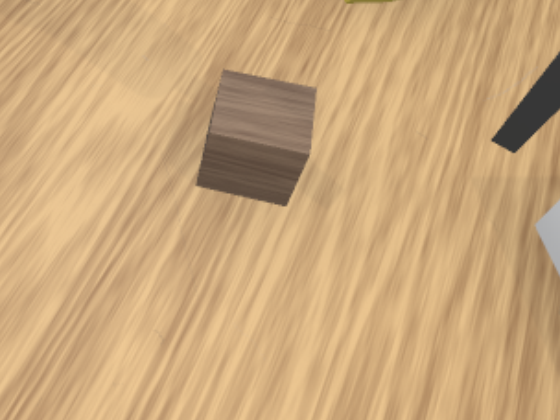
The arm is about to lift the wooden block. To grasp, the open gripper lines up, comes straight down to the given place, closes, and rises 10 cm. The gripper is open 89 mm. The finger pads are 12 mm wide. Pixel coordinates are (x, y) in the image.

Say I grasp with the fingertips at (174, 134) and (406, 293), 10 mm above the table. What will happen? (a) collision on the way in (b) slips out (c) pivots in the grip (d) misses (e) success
b
